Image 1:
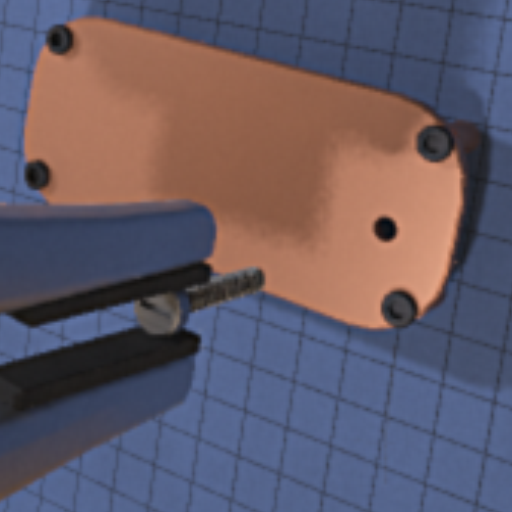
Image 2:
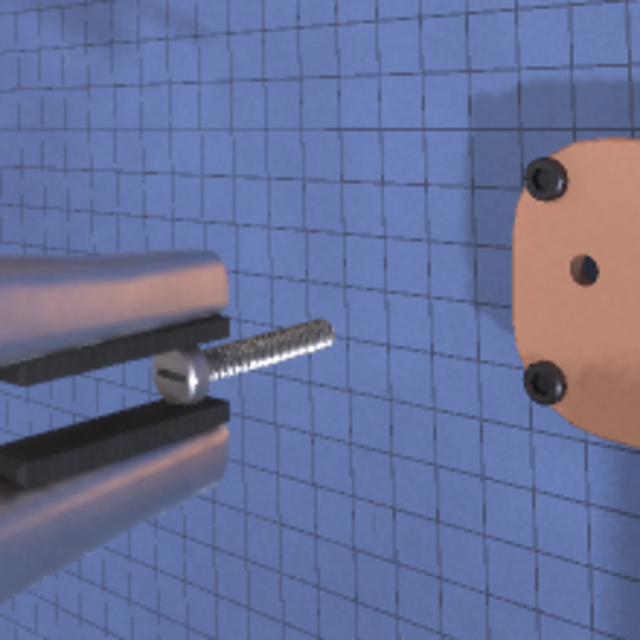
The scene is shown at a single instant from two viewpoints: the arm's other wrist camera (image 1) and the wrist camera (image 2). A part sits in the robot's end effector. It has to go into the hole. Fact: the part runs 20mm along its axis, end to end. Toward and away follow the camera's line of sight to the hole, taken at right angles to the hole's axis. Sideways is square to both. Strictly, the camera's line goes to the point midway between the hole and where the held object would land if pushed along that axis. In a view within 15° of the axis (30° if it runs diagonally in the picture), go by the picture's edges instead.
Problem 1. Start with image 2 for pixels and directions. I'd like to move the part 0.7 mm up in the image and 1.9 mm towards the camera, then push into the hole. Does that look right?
No. Tilt the part's tail end 2.2 degrees up in the image, pivoting on its tip. Then make that move, and guide it straight in.
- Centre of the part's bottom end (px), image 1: [255, 279]
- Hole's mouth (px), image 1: [385, 229]
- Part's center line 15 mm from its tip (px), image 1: [184, 300]
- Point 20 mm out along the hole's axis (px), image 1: [329, 250]
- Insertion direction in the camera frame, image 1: [0.56, -0.01, 0.83]
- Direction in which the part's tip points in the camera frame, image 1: [0.57, 0.03, 0.82]
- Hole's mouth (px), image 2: [584, 270]
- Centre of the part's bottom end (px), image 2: [323, 332]
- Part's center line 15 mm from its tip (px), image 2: [214, 363]
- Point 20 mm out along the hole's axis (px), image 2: [484, 291]
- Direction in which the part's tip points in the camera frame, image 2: [0.75, -0.05, 0.66]
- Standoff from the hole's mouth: 44.3 mm
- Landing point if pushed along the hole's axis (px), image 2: [572, 278]
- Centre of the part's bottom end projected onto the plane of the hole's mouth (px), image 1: [396, 224]
